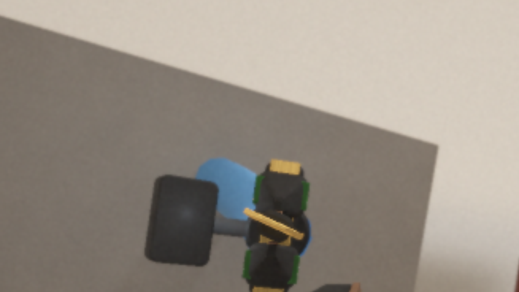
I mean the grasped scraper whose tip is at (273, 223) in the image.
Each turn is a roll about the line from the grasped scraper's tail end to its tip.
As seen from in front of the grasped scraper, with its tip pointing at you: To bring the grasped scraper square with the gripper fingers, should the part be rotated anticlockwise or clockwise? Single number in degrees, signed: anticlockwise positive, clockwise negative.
18
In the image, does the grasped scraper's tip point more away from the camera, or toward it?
Toward
